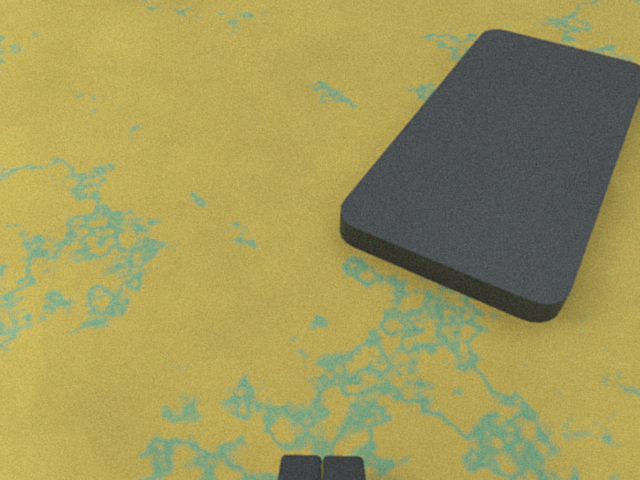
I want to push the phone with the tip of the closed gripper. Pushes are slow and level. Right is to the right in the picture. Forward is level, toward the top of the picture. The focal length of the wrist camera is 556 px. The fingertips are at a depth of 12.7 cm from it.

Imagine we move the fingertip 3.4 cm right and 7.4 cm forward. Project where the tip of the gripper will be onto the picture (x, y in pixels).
[428, 237]

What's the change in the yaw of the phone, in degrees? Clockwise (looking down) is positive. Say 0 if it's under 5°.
0
